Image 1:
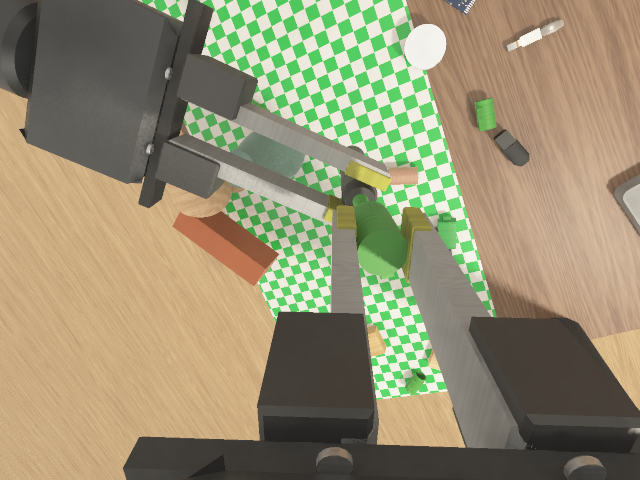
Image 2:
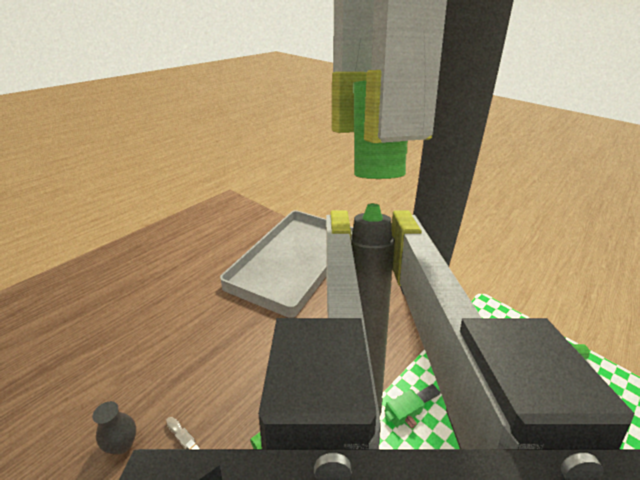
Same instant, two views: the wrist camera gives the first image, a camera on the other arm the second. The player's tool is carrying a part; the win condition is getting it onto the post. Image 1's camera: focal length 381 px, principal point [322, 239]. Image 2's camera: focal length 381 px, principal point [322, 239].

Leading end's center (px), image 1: [369, 221]
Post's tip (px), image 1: [361, 205]
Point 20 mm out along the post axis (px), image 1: [364, 221]
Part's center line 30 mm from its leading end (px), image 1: [382, 251]
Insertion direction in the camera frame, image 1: [0.03, -0.41, 0.91]
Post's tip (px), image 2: [373, 204]
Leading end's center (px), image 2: [379, 175]
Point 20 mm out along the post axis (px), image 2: [376, 149]
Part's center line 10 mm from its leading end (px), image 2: [380, 146]
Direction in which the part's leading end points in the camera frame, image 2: [0.03, 0.95, 0.32]
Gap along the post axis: 10 mm
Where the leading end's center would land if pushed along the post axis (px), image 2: [378, 201]
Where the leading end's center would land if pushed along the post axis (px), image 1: [367, 213]
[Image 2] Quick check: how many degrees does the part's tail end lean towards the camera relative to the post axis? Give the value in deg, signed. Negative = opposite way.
-4
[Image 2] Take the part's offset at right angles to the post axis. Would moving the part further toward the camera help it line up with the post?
Yes
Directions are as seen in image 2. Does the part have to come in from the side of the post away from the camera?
Yes
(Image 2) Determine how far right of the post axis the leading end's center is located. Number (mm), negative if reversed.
2
